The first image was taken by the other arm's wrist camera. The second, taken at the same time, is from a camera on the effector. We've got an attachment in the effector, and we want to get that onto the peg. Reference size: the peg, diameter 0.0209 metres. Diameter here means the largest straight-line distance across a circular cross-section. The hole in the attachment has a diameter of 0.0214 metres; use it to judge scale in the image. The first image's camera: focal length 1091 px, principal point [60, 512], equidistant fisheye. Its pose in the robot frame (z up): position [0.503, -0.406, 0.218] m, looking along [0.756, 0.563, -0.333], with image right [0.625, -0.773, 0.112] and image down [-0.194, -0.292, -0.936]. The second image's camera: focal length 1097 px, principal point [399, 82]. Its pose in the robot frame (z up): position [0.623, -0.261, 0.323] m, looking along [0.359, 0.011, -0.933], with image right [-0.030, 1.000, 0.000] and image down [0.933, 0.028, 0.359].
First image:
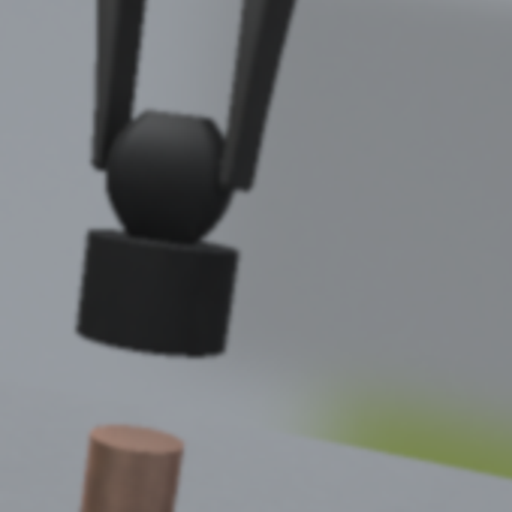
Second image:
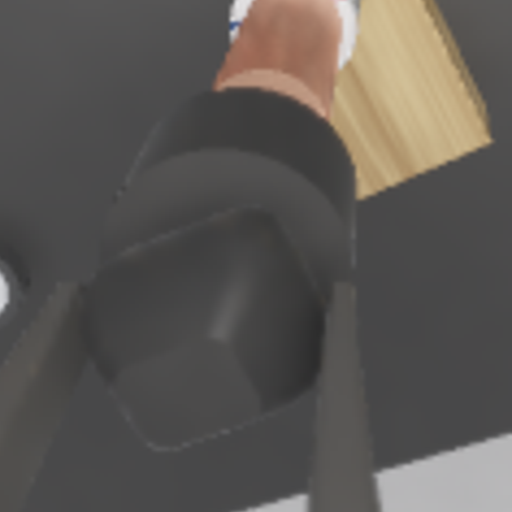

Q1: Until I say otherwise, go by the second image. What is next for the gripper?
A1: It's lined up and straight, so push it straight on.
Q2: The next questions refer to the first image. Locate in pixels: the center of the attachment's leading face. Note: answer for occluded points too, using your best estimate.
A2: [150, 340]
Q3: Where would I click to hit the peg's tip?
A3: [137, 438]
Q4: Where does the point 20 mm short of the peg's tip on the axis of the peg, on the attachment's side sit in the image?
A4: [149, 348]
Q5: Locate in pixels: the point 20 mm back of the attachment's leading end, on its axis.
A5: [162, 248]
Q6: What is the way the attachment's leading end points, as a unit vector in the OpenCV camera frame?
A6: [-0.11, 0.94, 0.33]
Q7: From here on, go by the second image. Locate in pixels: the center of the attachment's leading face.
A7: [247, 188]
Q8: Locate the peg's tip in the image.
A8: [264, 128]
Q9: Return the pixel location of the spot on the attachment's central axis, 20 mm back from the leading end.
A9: [228, 257]
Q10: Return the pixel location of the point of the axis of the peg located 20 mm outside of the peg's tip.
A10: [249, 182]
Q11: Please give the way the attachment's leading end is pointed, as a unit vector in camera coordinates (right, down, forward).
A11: [0.00, -0.36, 0.93]
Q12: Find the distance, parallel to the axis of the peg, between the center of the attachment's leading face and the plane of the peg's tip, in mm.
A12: 22 mm
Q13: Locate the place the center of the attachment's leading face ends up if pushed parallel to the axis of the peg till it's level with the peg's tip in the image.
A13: [264, 128]
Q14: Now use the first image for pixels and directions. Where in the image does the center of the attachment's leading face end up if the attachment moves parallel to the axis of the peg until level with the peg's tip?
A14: [137, 438]
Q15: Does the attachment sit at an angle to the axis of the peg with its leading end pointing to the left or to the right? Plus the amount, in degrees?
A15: 0°
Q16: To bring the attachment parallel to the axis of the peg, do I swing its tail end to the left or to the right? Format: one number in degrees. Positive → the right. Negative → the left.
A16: 0
